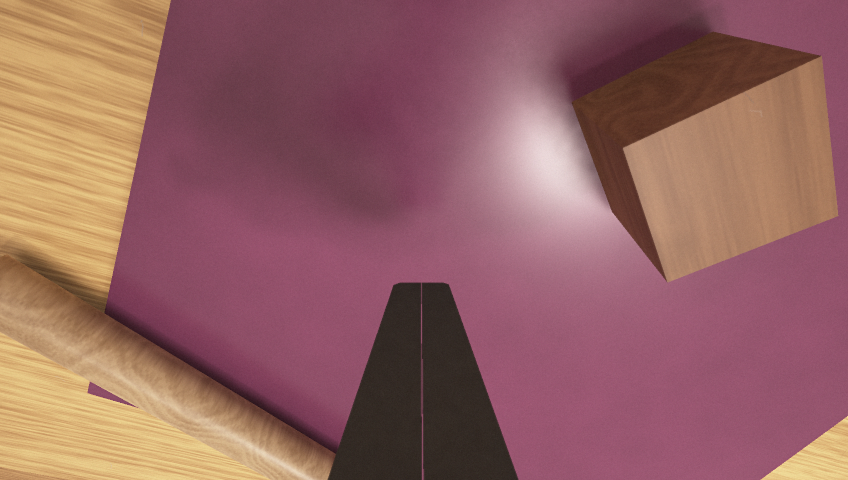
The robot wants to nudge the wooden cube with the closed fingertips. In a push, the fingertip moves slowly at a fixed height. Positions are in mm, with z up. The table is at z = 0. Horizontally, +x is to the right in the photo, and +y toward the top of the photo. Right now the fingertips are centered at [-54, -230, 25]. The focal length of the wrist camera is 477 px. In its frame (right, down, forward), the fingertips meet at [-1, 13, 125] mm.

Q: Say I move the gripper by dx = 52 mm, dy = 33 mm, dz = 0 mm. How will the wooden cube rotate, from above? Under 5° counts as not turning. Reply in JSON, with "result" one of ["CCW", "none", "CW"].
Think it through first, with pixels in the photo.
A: The push goes from [421, 288] to [648, 169].
In the photo, it goes mostly right.
The center of mass is at [690, 153]. Projected to the push's height, it's at [706, 163].
The push's line passes above the center of mass.
Pushing right, above the center of mass, turns it clockwise.
Answer: {"result": "CW"}

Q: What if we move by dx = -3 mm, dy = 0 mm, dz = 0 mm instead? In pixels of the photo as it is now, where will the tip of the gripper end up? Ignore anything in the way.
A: [408, 288]

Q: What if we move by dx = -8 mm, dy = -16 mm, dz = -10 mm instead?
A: [395, 312]
